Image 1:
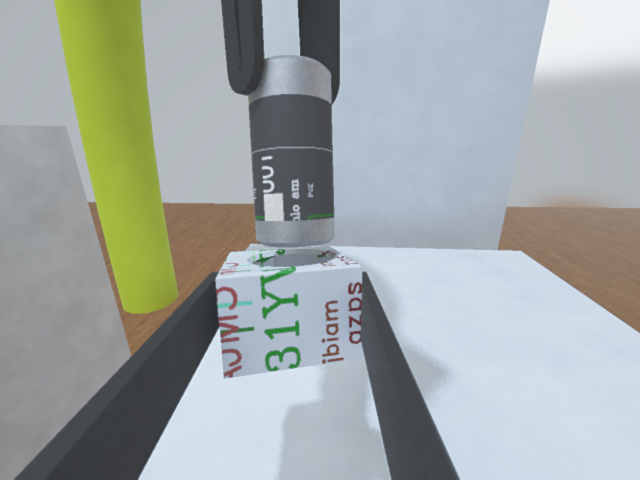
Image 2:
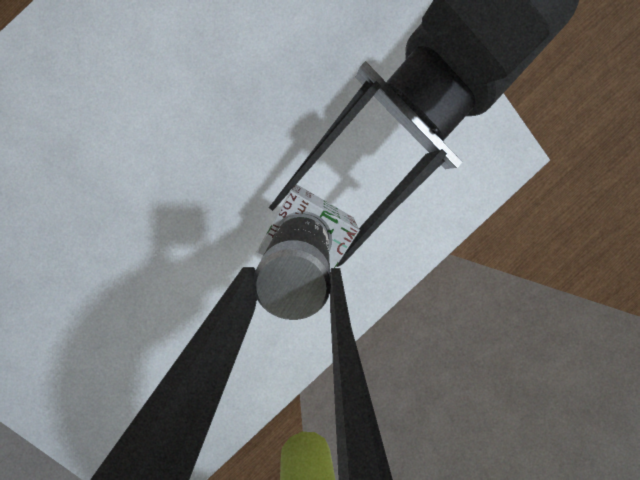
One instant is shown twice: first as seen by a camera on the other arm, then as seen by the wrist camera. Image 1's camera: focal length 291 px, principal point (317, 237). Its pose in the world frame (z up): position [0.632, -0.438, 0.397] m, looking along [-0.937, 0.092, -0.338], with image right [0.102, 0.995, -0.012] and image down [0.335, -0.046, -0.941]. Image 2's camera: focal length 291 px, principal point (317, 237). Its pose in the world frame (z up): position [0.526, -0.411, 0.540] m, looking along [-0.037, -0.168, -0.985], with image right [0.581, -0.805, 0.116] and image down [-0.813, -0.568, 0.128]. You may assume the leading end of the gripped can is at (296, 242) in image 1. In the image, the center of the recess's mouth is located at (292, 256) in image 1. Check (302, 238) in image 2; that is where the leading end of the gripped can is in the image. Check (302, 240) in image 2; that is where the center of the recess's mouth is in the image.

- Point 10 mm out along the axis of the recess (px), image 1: (291, 234)
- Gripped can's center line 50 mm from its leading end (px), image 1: (291, 122)
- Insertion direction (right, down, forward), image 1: [0.03, 0.99, 0.13]
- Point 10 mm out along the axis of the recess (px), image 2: (302, 244)
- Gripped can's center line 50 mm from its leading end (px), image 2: (295, 269)
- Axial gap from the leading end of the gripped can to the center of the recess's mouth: 6.9 mm
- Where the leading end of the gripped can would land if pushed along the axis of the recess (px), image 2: (302, 235)
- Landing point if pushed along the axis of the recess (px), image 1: (296, 257)

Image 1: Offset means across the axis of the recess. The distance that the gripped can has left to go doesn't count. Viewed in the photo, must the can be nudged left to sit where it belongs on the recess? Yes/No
Yes

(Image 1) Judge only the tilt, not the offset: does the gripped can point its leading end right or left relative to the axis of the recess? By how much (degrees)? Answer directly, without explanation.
0°

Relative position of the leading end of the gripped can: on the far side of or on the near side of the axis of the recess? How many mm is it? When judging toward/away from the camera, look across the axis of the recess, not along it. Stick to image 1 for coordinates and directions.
Near side, 2.6 mm

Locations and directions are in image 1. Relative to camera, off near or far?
Near
